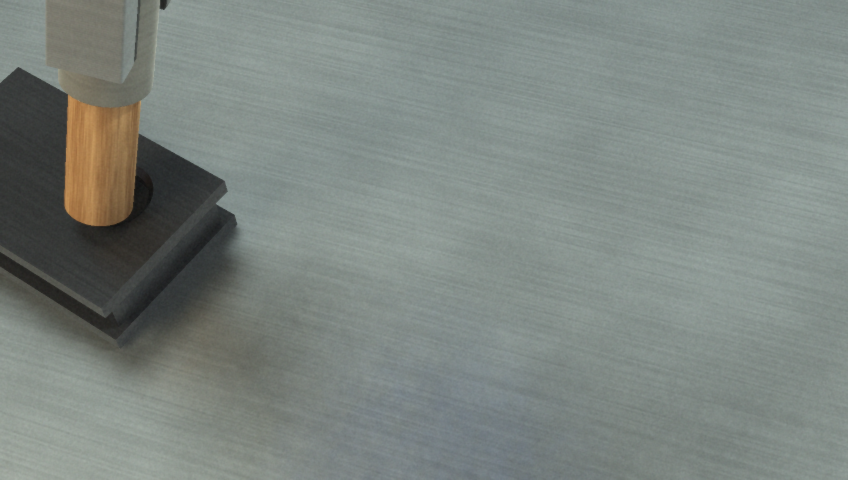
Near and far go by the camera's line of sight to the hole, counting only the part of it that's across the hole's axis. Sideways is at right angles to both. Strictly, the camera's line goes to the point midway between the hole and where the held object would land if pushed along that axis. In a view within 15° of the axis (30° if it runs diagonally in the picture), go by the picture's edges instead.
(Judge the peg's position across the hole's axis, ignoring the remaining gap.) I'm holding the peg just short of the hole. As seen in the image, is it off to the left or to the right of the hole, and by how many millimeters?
To the left, 4 mm
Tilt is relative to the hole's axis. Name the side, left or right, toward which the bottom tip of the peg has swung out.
left
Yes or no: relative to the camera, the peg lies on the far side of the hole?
No
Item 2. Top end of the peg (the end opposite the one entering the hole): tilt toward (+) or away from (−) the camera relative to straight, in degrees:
-6°
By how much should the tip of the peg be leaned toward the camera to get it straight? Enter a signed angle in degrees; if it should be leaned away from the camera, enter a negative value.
-6°
